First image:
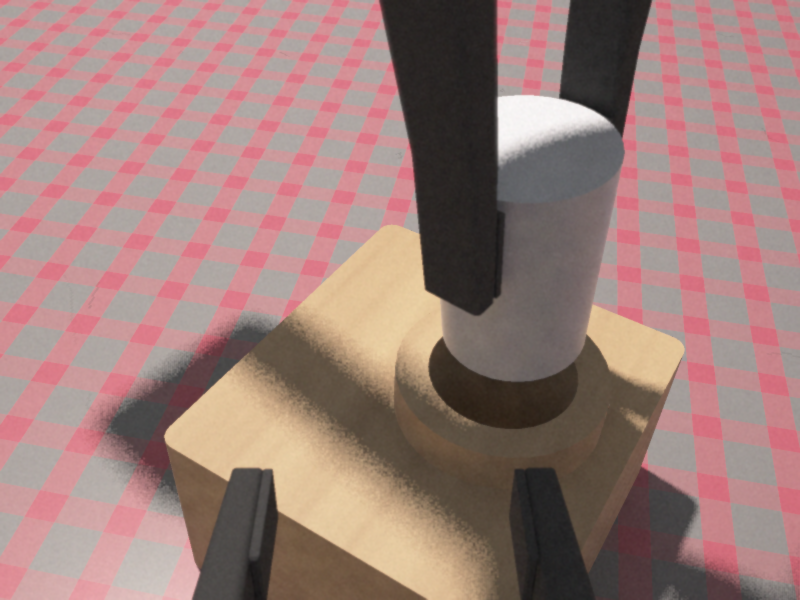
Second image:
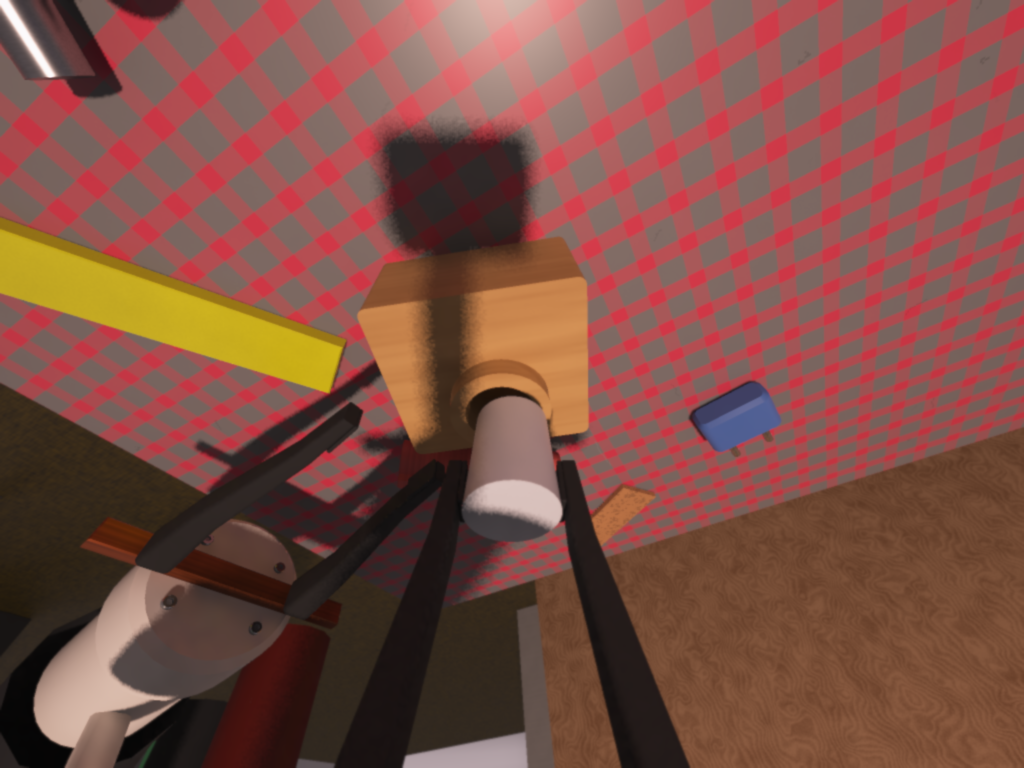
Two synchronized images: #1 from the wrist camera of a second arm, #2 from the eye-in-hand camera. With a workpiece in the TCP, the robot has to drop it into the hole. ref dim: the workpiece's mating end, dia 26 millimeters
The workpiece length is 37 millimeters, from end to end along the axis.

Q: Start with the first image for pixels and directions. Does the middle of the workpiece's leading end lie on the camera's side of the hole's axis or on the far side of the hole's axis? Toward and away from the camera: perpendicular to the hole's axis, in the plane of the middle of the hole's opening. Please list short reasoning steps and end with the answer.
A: The first image: leading end at [513, 327], hole at [503, 370]
The second image: leading end at [512, 424], hole at [500, 414]
Let g be the gap along the axis, d the offset away from the first image's camera, and s the offset to the right in the first image
s ≈ 0.5 mm
In the first image it looks 7.5 mm out along the axis: 0.69 g + 0.72 d = 7.5
In the second image it looks 3.7 mm out along the axis: 0.68 g - 0.32 d + 0.66 s = 3.7
Solving: g = 6.8 mm, d = 3.9 mm
So: Far side
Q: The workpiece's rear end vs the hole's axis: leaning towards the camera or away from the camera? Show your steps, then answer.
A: If it were straight, the workpiece would be seen about 46° from end-on
It's seen about 45° from end-on
Its rear end leans 46 - 45 = 1° towards the camera, so its leading end points away from the camera
So: Towards
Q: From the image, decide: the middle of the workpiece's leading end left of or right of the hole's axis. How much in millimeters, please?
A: Right, 0.5 mm
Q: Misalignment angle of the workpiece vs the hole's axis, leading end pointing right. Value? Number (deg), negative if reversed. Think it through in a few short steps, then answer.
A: Leading end at [513, 327]
30 mm back along its center line: [523, 185]
If it were straight, that would be at [538, 183]
The difference has a component of 15.0 px left
At about 6.8 px/mm, that's 15.0 / 6.8 = 2.2 mm
Its rear end leans asin(2.2 / 30) = 4° that way, so its leading end points right
So: +4
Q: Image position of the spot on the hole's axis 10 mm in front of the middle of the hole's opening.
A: [510, 329]
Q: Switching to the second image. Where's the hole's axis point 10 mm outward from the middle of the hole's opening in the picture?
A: [501, 433]
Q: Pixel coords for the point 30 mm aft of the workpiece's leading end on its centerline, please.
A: [512, 492]
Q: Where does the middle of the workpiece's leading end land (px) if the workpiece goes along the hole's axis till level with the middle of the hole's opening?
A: [510, 411]
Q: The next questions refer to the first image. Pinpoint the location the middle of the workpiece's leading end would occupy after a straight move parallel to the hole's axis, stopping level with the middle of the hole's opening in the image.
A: [508, 354]
